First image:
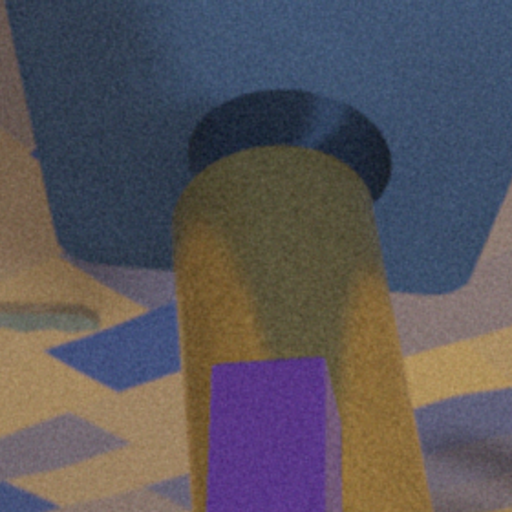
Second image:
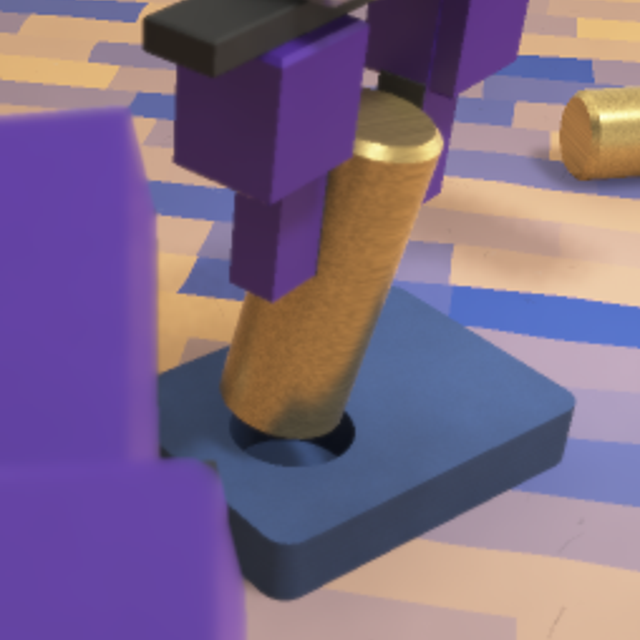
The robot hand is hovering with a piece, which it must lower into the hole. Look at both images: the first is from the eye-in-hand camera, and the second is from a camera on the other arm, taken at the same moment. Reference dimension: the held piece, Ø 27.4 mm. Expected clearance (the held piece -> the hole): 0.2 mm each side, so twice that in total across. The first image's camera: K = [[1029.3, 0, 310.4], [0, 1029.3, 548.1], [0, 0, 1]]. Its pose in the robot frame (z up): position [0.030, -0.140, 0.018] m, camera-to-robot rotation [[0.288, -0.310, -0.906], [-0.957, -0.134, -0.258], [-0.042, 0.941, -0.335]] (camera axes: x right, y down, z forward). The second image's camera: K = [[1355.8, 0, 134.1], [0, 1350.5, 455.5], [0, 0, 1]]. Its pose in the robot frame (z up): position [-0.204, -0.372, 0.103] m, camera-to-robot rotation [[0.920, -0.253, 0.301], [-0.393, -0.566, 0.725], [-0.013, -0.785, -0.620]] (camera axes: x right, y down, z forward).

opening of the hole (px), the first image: [289, 166]
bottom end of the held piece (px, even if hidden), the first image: [271, 216]
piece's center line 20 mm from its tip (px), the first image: [287, 332]
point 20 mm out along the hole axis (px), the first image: [282, 293]
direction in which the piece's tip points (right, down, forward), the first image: [-0.12, -0.88, 0.45]
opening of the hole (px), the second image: [291, 428]
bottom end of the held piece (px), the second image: [278, 404]
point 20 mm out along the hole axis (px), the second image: [297, 352]
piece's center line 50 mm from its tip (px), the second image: [344, 205]
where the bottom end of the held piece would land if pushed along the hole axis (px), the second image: [277, 427]
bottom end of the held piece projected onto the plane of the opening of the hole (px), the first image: [274, 177]
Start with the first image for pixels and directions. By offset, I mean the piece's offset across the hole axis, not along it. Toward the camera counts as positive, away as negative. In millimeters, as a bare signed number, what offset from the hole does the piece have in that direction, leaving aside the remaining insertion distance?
-3
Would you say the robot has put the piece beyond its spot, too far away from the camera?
Yes
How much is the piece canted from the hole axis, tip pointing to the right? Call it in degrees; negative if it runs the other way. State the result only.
-9
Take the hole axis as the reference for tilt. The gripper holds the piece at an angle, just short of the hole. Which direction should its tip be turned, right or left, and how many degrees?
Right, 9 degrees
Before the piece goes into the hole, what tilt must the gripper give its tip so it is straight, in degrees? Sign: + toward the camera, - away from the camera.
+8°
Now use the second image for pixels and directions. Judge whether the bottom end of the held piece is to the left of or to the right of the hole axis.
left
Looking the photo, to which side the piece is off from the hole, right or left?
Left
